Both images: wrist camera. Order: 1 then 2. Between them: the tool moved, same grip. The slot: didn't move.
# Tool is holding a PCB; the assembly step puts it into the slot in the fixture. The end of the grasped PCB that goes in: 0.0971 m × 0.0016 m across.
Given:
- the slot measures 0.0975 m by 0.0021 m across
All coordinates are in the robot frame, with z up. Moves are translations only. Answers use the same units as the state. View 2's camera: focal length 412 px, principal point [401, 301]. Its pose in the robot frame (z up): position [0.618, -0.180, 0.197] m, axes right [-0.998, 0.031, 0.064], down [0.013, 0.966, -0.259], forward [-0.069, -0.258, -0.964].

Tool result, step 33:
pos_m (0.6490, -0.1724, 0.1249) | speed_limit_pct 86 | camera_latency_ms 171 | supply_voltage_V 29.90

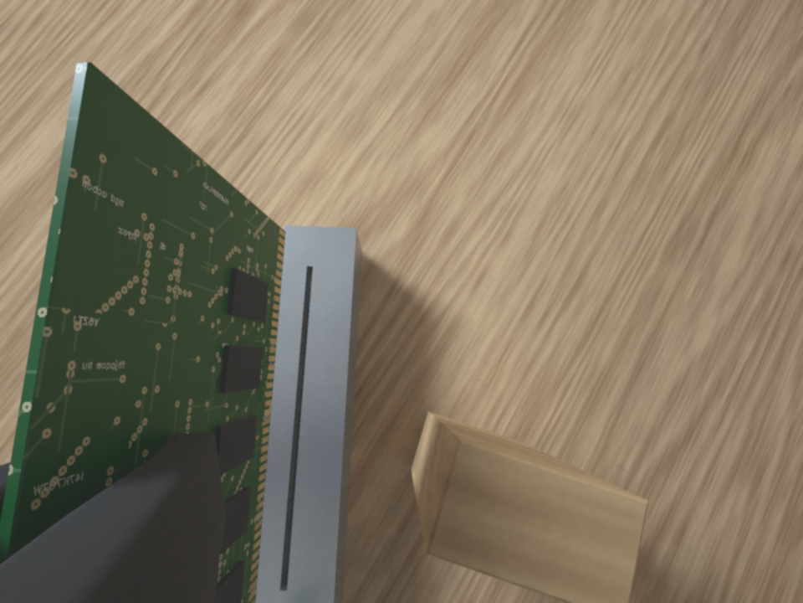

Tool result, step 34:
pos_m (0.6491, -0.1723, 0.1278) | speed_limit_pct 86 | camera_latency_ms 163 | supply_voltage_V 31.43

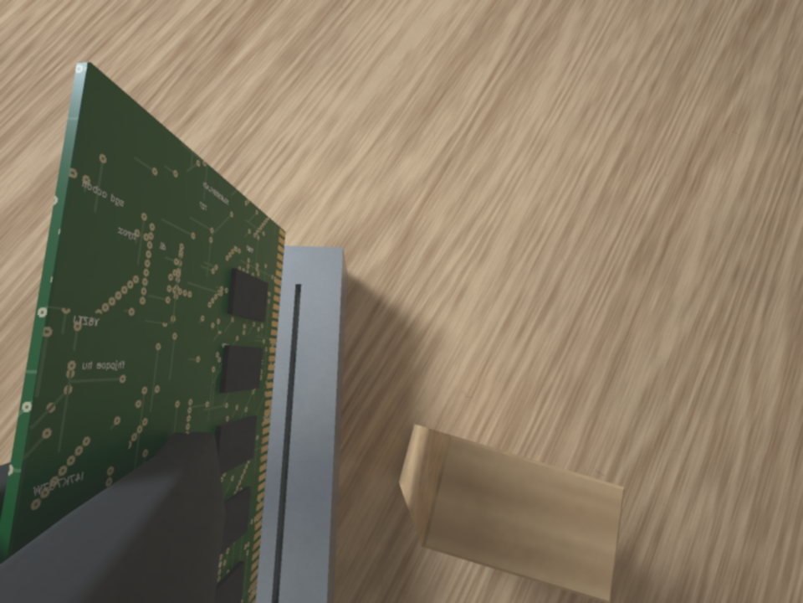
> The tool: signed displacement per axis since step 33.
(0.0001, 0.0001, 0.0029)

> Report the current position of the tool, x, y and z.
(0.6491, -0.1723, 0.1278)

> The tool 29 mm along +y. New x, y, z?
(0.6491, -0.1433, 0.1278)
